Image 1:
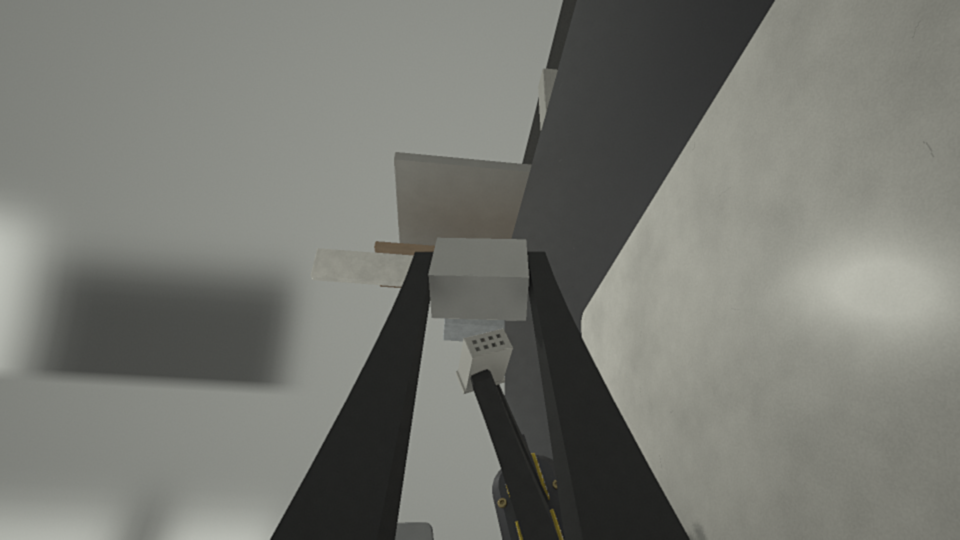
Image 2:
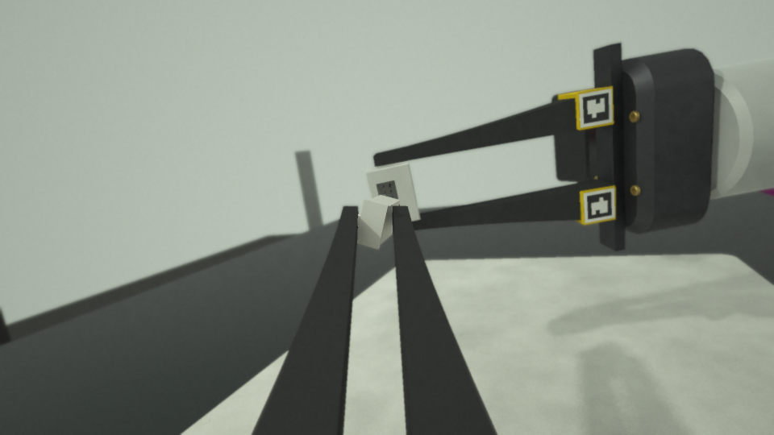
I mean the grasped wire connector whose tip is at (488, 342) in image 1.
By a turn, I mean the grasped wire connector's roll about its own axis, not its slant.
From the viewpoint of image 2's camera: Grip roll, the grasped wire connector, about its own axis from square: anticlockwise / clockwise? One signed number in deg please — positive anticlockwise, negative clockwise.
-13

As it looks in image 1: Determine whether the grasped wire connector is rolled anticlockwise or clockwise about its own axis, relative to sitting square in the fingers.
anticlockwise

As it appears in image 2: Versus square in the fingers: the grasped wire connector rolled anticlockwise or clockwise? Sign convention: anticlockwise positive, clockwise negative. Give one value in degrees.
-13

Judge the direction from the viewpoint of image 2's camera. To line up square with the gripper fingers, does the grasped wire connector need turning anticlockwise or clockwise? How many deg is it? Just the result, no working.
anticlockwise, 13°
